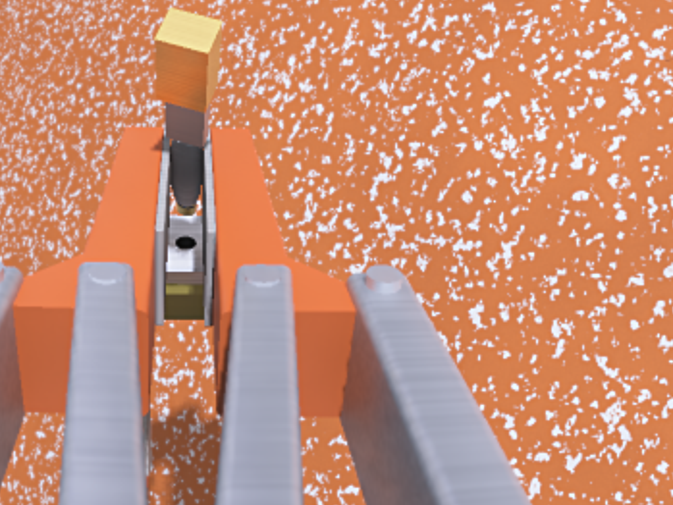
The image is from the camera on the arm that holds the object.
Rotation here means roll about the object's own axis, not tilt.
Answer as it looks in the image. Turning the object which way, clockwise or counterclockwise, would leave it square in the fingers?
Counterclockwise

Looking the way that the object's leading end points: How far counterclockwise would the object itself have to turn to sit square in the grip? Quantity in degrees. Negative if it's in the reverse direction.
18

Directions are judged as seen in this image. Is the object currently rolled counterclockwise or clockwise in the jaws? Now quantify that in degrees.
Clockwise, 18°
